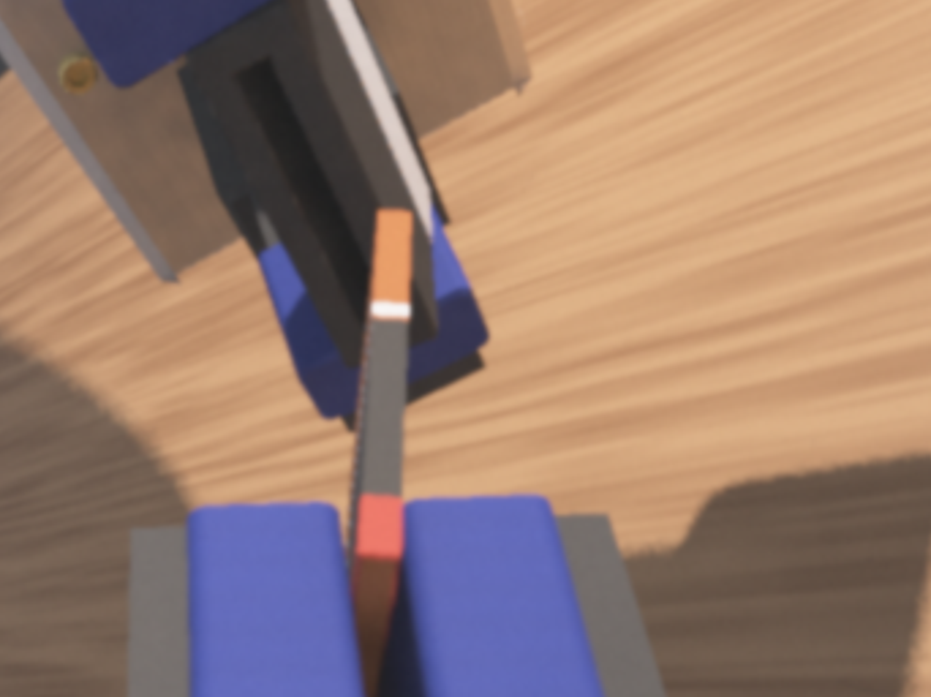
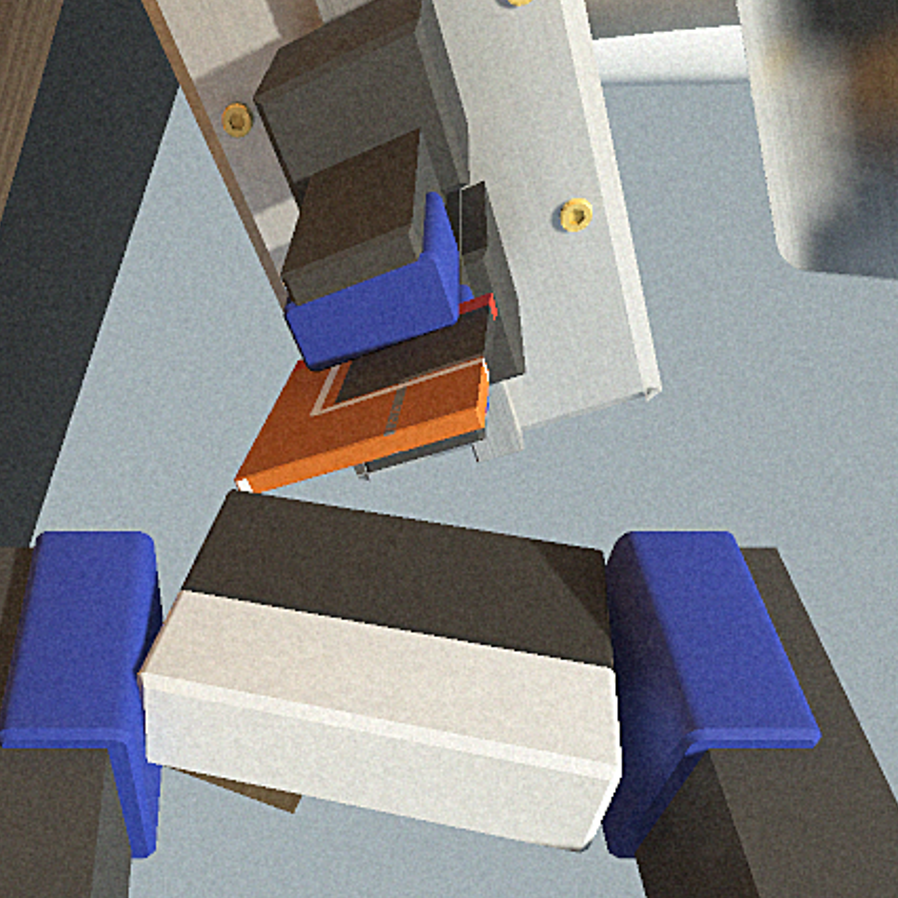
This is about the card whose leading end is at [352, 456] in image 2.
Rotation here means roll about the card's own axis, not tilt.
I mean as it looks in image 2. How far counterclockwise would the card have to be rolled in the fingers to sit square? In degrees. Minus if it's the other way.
-1
